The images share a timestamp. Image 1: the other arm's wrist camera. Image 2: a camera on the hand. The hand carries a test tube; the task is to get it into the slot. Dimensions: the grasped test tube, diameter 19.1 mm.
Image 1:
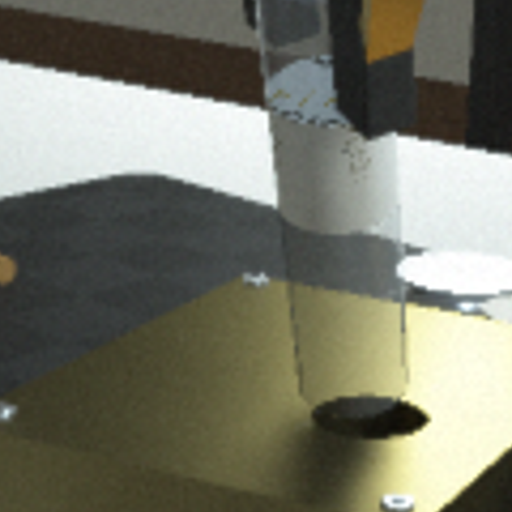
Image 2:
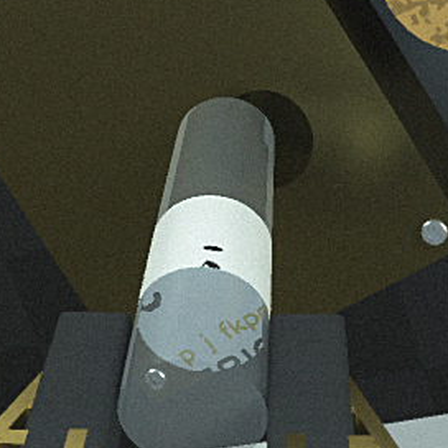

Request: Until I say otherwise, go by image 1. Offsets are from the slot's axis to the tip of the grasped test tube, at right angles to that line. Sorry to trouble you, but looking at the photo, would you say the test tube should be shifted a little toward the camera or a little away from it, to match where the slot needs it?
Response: toward
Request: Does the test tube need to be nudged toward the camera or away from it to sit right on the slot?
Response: Toward it
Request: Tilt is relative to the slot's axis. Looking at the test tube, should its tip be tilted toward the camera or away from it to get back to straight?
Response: toward
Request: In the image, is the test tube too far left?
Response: Yes
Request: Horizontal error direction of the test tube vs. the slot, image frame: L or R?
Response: L
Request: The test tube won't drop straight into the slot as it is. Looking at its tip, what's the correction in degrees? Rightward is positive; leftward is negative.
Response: -5.0°
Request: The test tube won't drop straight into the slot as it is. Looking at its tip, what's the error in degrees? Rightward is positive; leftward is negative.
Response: +5.0°
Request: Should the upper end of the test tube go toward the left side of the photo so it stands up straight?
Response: No
